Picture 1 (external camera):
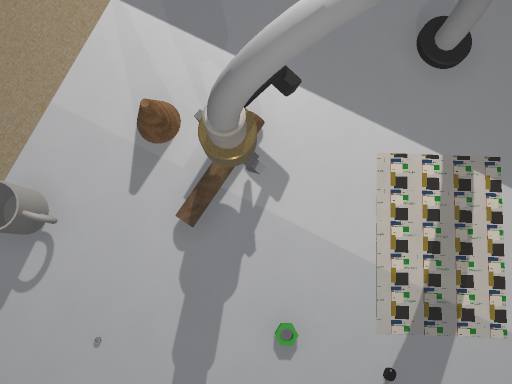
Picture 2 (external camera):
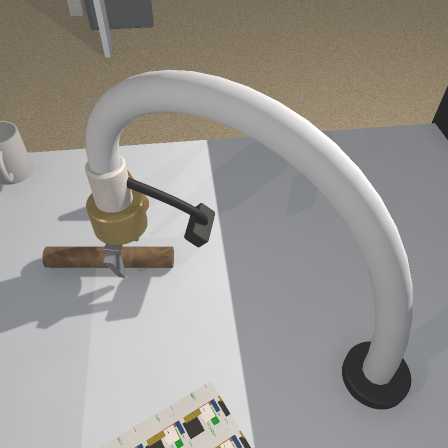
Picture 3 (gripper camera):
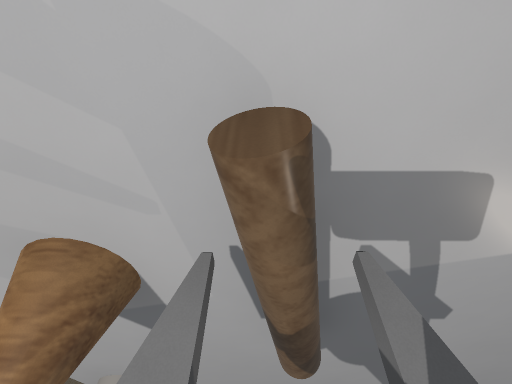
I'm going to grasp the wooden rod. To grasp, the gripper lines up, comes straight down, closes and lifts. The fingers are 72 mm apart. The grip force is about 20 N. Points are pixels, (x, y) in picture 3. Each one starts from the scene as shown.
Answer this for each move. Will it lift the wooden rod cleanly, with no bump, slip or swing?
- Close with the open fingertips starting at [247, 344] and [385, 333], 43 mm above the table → No
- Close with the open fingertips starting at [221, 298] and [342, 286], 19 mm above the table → Yes
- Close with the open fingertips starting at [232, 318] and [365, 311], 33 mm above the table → No
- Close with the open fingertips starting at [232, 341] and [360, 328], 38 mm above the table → No
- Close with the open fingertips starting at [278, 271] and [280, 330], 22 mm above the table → No
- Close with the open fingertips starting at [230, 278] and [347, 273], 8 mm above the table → Yes
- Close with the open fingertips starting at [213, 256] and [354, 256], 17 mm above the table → Yes
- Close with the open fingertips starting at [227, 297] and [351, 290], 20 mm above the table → Yes
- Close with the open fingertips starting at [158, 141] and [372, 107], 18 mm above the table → Yes
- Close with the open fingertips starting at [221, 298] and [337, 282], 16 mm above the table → Yes
